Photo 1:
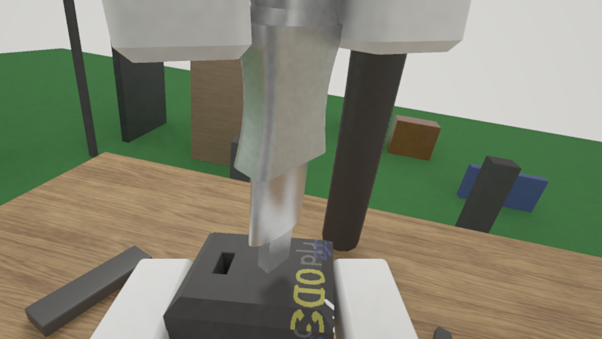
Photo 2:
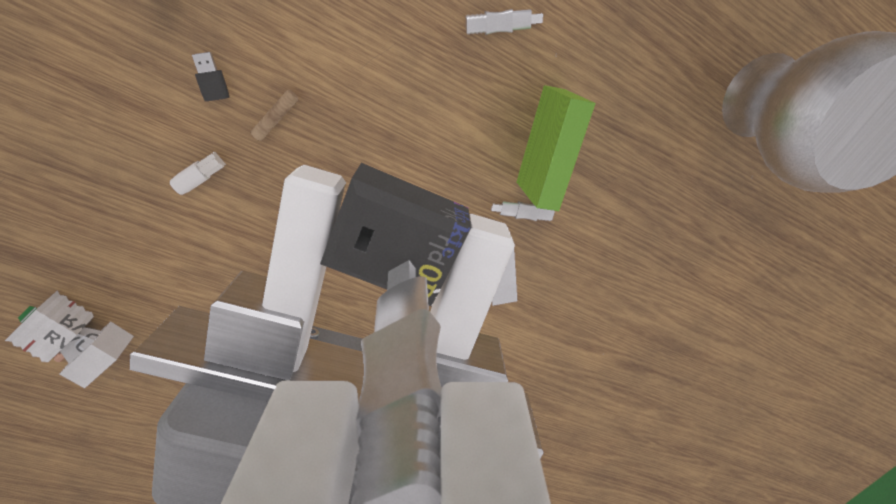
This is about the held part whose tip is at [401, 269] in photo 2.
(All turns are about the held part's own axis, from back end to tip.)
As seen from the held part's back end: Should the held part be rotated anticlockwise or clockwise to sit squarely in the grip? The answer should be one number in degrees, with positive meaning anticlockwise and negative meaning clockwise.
-31
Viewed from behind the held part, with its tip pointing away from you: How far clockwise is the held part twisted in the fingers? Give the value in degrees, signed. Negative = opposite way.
-31
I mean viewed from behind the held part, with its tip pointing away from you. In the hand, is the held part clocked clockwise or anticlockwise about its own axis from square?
anticlockwise
